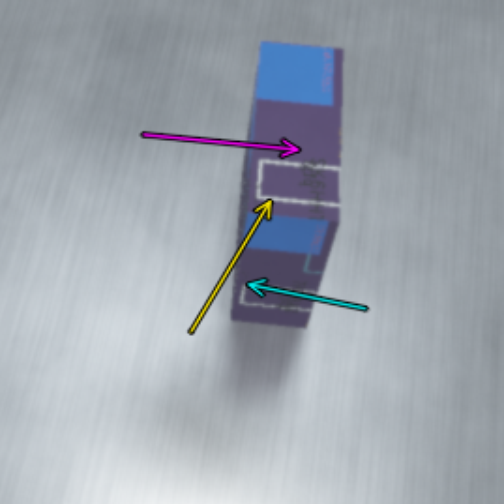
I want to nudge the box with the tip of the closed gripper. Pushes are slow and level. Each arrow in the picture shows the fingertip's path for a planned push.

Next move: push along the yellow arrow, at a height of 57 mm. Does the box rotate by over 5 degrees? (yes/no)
no
